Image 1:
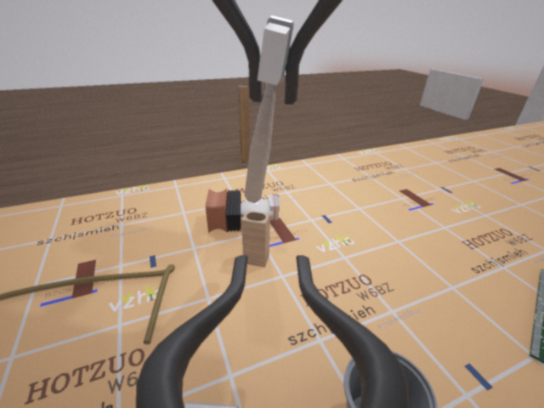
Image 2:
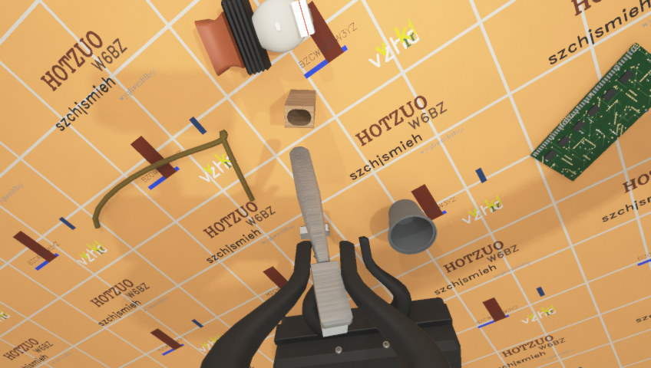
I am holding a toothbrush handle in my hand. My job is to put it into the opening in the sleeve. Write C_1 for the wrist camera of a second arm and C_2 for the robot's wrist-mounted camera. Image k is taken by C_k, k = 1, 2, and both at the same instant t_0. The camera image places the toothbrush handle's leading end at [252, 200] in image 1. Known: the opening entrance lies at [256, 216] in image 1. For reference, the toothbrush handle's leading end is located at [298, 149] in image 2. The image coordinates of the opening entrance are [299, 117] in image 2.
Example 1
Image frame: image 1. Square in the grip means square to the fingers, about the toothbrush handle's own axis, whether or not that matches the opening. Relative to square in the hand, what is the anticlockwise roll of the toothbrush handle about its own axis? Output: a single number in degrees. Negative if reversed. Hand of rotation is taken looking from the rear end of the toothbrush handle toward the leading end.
-1
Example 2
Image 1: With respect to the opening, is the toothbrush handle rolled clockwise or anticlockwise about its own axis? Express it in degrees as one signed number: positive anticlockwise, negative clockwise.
2
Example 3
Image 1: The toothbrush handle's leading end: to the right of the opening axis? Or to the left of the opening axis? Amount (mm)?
2.6 mm left
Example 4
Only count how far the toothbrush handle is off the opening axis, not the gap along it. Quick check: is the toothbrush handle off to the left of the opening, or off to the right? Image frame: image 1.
It's off to the left.
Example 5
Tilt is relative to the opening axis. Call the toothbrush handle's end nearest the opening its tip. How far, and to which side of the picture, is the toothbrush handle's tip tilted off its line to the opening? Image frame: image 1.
7° to the left
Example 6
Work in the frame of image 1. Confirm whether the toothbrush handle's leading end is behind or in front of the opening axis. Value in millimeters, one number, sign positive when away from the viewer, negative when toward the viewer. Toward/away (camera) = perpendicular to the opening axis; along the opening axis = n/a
-12.3
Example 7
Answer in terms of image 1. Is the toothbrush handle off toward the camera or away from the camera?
toward the camera
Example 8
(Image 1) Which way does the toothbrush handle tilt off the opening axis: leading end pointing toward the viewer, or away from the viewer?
away
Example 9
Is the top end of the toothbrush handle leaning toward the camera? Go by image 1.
Yes
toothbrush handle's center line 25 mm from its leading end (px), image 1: [256, 172]
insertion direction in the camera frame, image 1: [-0.02, 0.84, 0.54]
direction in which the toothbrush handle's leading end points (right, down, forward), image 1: [-0.16, 0.69, 0.71]
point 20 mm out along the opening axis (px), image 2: [296, 128]
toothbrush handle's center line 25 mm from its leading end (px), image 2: [304, 175]
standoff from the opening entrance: 22.2 mm
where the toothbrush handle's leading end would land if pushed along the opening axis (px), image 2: [301, 136]
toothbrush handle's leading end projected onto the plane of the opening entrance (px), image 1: [252, 226]
